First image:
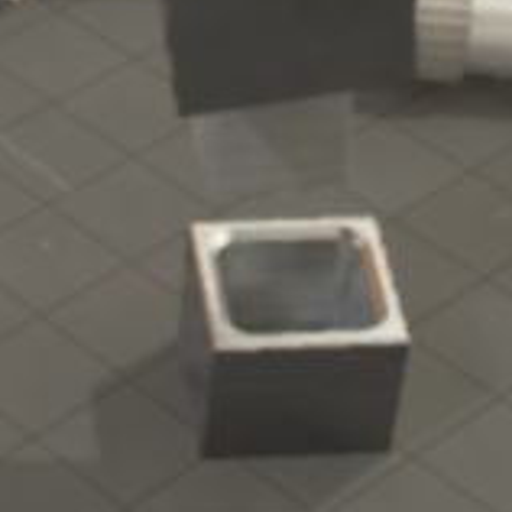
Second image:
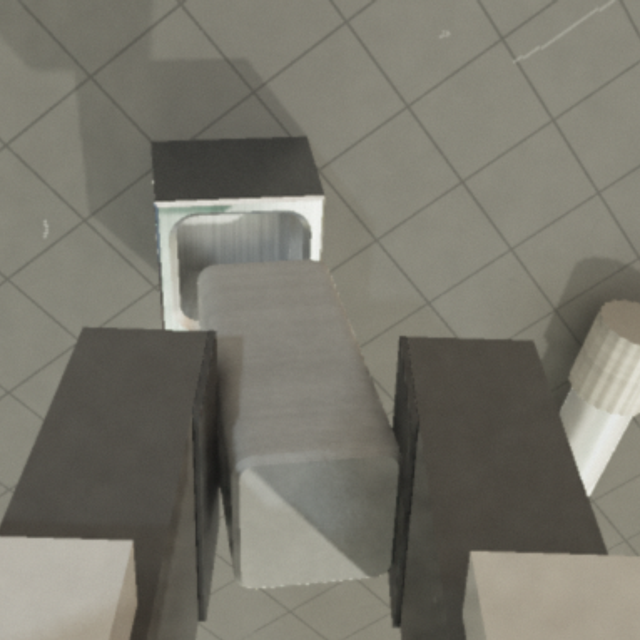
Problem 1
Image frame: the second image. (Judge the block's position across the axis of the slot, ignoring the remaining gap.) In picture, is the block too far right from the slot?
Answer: Yes
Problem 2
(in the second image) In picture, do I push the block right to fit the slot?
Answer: No
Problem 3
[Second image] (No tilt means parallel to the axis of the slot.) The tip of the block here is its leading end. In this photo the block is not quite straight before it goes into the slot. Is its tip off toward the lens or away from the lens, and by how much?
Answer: Away from the lens, 7°
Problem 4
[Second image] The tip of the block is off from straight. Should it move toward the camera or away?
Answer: toward
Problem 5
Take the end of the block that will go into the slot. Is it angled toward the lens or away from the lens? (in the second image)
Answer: Away from the lens
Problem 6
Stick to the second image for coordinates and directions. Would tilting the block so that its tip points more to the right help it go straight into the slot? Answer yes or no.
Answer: yes
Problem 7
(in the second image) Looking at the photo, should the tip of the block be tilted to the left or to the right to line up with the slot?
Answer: To the right.
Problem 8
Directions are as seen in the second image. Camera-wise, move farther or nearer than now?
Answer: Farther
